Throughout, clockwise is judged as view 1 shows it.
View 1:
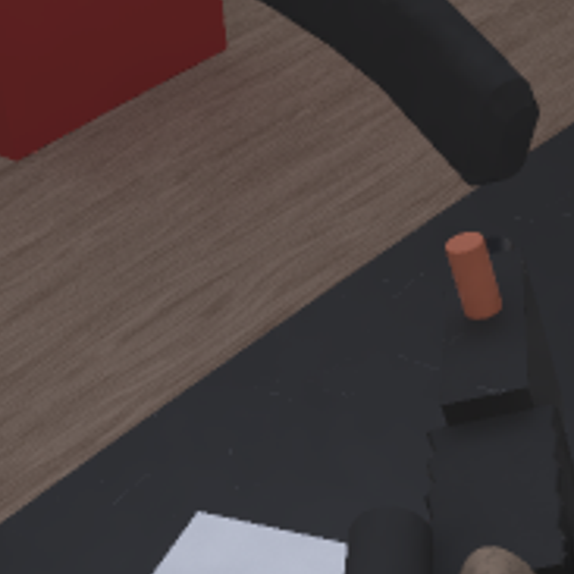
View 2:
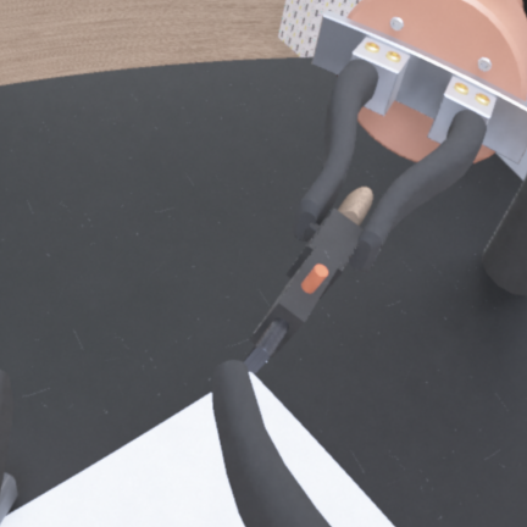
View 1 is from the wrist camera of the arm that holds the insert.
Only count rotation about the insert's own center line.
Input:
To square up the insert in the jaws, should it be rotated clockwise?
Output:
yes
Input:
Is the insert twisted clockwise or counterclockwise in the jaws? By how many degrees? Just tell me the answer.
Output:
counterclockwise, 12°
